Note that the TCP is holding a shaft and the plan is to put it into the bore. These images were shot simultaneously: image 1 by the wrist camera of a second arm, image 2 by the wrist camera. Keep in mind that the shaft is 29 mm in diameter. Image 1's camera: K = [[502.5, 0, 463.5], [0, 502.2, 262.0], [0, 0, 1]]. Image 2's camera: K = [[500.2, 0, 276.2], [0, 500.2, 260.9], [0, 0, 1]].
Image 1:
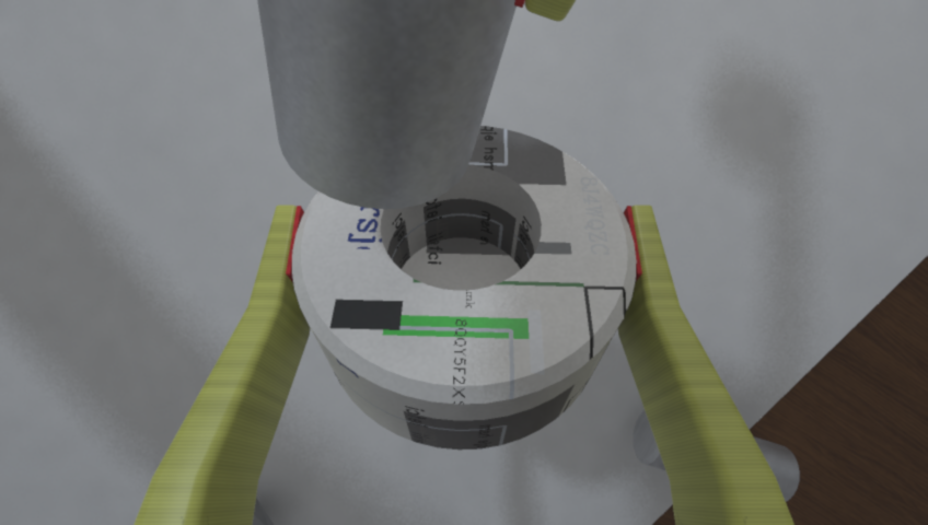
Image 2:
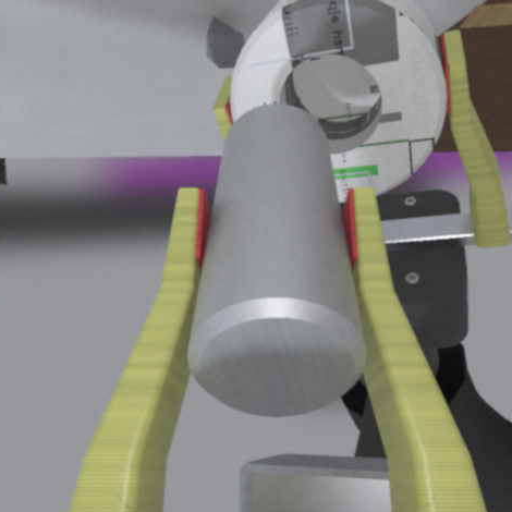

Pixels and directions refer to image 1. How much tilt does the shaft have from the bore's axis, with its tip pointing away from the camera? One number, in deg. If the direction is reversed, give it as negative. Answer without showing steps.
+4
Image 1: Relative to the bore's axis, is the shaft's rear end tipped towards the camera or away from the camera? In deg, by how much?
towards, 4°
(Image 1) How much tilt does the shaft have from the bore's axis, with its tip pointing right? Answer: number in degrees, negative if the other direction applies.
-11
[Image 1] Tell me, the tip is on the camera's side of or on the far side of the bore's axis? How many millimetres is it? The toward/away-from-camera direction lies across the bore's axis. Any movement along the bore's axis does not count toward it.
0 mm
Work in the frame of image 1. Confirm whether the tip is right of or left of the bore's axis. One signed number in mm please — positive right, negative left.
-13
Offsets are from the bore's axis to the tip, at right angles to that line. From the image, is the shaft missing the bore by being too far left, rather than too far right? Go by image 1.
Yes
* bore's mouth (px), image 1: (460, 222)
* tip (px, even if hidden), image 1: (378, 142)
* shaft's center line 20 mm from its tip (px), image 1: (387, 24)
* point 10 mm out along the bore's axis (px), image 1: (460, 185)
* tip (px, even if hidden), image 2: (276, 151)
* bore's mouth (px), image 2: (329, 107)
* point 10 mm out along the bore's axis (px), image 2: (325, 121)
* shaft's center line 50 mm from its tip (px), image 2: (276, 268)
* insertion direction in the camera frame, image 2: [0.19, -0.63, 0.75]
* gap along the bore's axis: 21 mm
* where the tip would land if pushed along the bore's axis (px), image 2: (289, 119)
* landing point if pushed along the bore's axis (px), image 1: (393, 228)
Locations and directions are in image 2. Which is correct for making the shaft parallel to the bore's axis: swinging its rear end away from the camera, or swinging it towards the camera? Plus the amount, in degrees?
away, 4°
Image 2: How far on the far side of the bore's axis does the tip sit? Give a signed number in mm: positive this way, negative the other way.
+8
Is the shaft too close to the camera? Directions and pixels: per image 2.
No.
